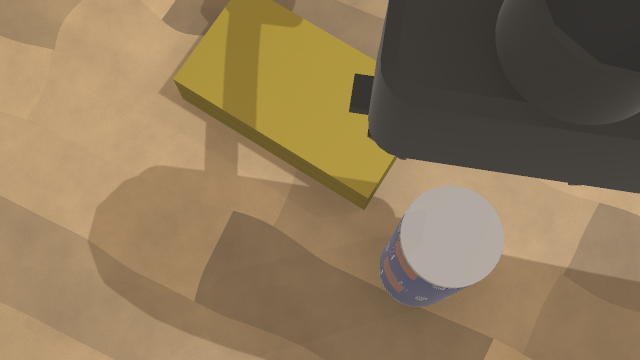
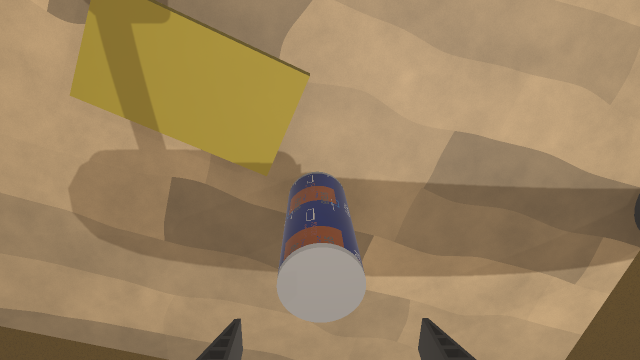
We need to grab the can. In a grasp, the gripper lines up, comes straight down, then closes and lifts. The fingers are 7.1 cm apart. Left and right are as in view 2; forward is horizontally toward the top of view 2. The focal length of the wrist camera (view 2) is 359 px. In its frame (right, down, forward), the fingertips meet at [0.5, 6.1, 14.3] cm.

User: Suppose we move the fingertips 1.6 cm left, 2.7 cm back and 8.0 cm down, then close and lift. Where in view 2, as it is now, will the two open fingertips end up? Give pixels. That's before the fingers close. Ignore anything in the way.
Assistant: [242, 274] and [355, 274]

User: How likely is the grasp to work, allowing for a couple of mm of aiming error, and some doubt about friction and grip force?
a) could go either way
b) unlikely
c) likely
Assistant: b

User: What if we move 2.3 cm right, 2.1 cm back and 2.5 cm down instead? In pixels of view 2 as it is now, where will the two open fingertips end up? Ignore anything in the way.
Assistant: [302, 329] and [447, 329]

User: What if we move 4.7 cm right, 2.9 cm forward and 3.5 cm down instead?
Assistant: [353, 226] and [503, 226]
